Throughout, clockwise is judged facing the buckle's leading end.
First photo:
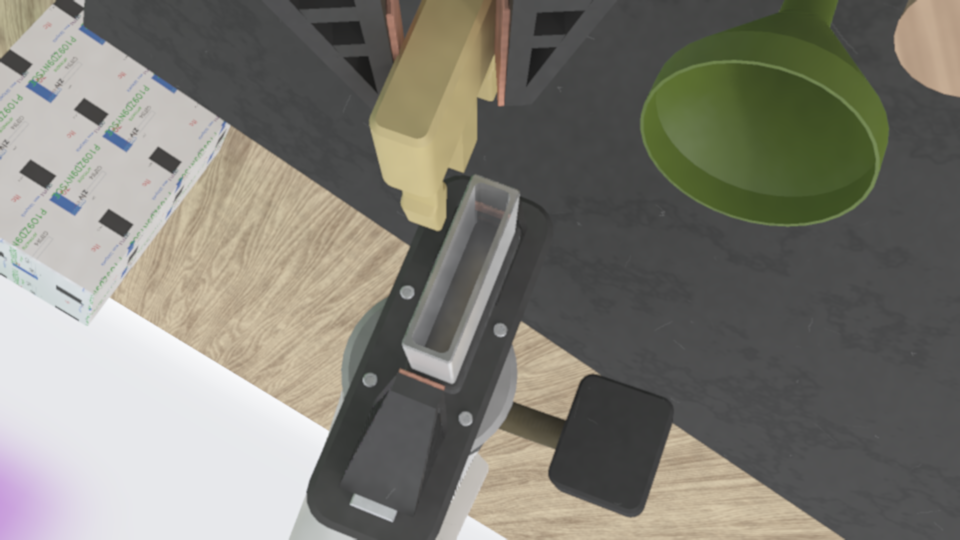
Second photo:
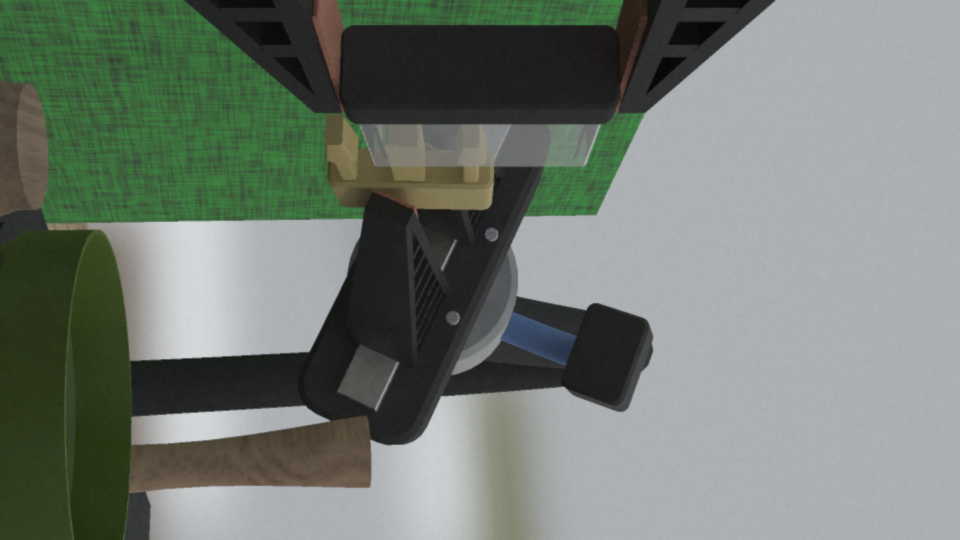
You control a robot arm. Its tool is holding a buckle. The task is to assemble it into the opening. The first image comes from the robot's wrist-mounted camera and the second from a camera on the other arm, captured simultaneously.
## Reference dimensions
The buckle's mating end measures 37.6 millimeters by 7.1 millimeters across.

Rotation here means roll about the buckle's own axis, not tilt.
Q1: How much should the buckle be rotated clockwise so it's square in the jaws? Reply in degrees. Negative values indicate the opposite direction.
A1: 23.6
